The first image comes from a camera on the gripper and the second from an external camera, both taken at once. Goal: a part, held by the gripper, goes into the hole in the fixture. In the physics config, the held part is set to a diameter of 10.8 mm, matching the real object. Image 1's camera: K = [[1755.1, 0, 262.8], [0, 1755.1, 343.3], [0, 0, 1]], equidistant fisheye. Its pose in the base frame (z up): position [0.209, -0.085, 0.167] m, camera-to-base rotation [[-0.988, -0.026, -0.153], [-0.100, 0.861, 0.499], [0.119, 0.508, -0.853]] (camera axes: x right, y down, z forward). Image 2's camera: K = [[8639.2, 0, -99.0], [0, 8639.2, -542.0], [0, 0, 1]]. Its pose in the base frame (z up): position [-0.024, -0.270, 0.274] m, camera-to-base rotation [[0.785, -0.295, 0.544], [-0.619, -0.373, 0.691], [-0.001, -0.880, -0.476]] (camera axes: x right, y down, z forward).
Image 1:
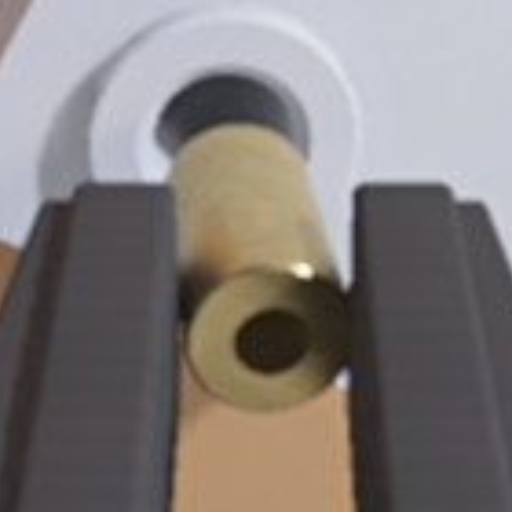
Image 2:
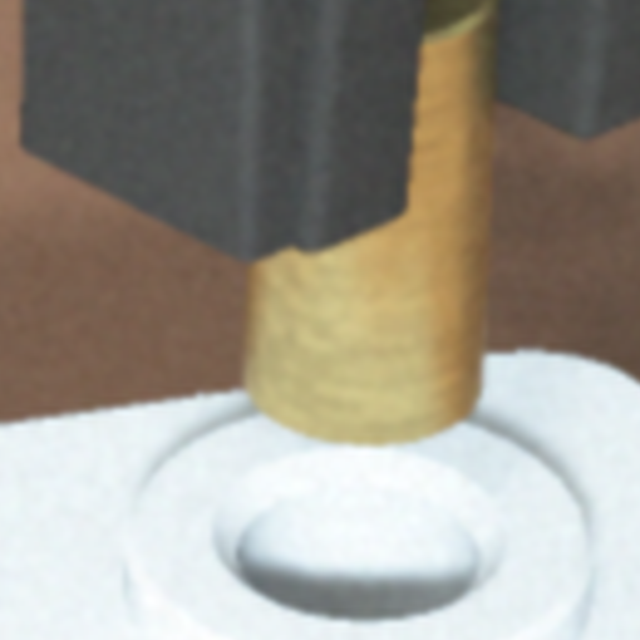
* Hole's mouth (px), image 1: (224, 145)
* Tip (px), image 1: (236, 193)
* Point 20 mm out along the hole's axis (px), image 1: (254, 268)
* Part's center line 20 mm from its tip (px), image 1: (269, 333)
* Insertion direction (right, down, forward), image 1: [-0.12, -0.51, 0.85]
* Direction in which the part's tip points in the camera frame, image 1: [-0.12, -0.51, 0.85]
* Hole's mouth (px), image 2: (359, 533)
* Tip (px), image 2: (363, 378)
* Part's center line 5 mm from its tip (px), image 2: (366, 285)
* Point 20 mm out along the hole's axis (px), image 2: (370, 163)
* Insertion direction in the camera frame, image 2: [0.00, 0.88, 0.48]
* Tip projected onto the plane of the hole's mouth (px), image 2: (358, 533)
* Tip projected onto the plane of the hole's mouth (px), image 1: (225, 145)
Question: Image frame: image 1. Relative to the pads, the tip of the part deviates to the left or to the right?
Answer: Left
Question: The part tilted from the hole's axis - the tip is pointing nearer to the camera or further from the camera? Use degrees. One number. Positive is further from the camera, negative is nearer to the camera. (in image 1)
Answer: 0
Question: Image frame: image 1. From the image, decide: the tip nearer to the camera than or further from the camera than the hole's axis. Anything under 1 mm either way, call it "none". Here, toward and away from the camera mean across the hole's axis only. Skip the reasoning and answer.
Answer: none
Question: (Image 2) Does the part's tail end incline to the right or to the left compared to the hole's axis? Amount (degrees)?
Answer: 0°
